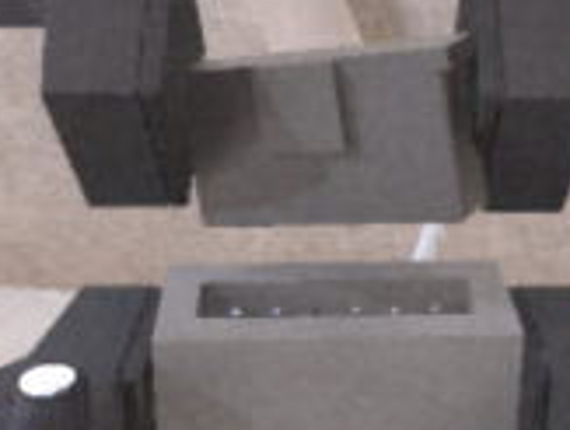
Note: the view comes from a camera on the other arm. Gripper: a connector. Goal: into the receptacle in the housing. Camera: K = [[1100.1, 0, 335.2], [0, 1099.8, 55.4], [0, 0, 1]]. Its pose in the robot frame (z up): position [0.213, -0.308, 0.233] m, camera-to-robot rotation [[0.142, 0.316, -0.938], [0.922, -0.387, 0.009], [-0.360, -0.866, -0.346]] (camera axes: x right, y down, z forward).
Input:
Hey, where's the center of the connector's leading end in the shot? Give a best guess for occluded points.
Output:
(340, 215)
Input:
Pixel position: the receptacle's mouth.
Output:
(336, 297)
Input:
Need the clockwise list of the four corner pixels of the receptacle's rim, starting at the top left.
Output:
(200, 282), (467, 277), (478, 314), (195, 319)
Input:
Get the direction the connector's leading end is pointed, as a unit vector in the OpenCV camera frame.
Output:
[0.16, 0.98, 0.13]
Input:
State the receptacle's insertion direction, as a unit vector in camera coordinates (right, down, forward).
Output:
[0.00, 0.95, 0.32]
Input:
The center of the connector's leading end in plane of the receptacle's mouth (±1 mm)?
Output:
No
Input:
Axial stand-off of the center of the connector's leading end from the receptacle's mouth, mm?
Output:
12.3 mm
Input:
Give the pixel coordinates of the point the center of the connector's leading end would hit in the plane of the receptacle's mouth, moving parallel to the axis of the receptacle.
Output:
(339, 326)
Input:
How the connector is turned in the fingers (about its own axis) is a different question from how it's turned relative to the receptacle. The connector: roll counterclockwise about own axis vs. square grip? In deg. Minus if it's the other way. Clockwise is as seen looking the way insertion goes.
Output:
-25
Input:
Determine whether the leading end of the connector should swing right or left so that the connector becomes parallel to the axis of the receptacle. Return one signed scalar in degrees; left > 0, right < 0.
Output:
+10
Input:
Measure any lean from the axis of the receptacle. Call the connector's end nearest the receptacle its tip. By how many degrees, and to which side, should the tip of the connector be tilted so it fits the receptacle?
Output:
10° to the left
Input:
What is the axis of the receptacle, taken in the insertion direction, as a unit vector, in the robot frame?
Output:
[0.00, -0.37, -0.93]
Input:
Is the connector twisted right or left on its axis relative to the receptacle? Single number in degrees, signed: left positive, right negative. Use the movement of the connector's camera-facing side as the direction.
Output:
+28
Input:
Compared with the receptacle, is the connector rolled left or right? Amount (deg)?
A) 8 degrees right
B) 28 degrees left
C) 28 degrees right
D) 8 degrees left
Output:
B
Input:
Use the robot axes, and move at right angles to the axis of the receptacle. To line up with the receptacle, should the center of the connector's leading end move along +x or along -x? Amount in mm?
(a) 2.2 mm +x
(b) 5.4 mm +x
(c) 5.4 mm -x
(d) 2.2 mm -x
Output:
c
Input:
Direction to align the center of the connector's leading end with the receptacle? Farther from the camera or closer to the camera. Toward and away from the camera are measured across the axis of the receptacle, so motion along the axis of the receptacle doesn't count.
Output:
Farther
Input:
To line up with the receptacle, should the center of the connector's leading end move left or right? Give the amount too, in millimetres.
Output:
Left, 0.4 mm
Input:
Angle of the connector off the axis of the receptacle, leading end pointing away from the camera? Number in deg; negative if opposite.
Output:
-11
